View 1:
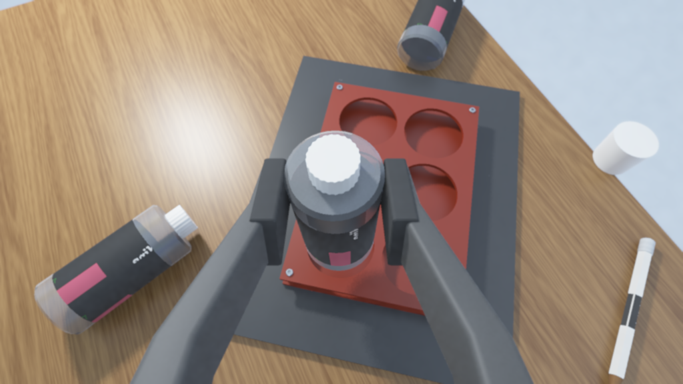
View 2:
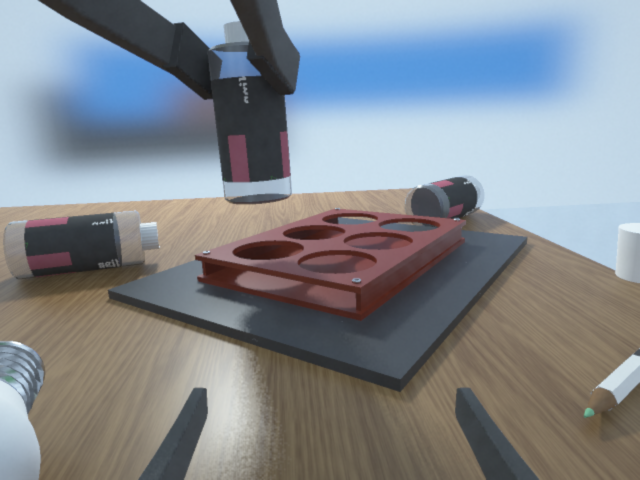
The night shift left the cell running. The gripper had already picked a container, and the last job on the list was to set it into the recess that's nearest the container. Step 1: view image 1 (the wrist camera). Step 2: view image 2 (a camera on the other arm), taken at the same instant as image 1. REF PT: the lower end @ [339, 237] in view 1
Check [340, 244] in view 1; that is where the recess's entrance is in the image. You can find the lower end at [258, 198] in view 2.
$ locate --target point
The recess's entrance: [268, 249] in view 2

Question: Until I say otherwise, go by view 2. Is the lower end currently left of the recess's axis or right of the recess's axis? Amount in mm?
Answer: left, 4 mm
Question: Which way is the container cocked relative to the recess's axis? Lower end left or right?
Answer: right
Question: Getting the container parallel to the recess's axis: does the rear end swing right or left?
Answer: right
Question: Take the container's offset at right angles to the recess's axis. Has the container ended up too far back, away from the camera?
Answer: No
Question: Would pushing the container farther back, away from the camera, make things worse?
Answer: No
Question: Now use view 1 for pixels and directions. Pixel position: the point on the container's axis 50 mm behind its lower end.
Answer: [336, 207]
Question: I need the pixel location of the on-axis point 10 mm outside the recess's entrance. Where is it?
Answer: [340, 239]
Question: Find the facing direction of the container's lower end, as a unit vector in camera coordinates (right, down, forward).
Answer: [0.02, 0.42, 0.91]
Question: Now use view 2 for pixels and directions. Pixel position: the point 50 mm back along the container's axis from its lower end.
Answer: [251, 117]
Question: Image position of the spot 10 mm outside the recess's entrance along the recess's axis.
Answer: [267, 234]
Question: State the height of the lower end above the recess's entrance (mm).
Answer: 35 mm
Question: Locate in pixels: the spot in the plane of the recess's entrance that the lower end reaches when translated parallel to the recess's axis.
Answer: [262, 252]
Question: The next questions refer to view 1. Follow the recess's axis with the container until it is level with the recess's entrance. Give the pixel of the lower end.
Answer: [339, 253]
